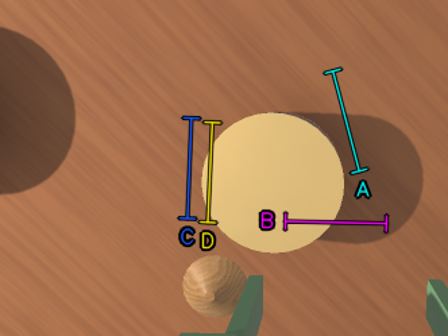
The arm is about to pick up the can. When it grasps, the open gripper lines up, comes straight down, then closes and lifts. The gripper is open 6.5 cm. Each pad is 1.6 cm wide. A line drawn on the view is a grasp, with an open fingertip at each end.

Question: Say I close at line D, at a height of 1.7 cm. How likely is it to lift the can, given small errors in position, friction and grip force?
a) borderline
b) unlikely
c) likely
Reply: b
